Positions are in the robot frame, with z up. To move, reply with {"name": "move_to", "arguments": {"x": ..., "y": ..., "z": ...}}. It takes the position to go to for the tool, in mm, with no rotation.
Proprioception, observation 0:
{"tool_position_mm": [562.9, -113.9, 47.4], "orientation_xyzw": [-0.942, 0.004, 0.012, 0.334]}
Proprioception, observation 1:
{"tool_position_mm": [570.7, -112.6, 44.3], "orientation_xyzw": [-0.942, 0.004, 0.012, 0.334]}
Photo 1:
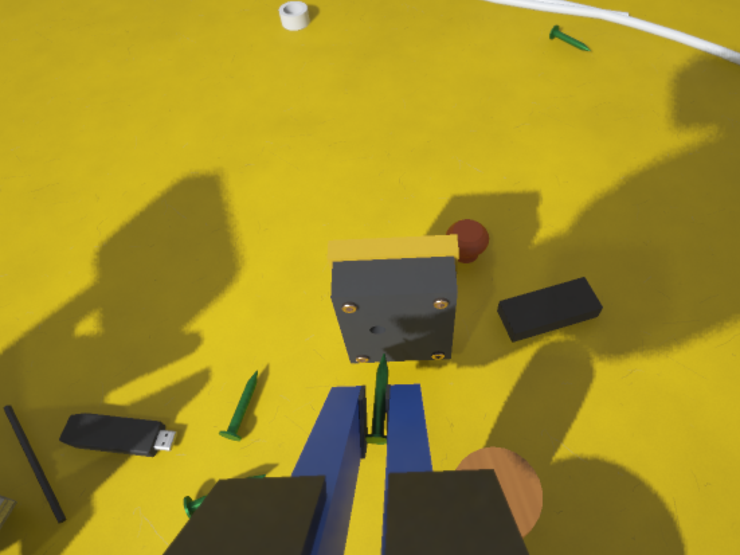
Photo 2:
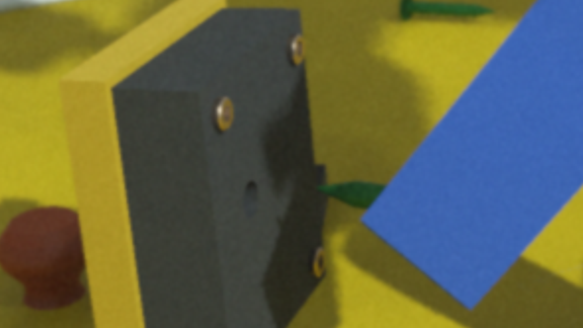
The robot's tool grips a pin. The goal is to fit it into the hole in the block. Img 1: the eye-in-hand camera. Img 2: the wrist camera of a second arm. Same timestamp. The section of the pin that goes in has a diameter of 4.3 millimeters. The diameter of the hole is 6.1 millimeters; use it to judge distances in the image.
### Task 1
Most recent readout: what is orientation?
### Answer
[-0.942, 0.004, 0.012, 0.334]
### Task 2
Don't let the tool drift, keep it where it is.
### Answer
{"name": "move_to", "arguments": {"x": 570.7, "y": -112.6, "z": 44.3}}
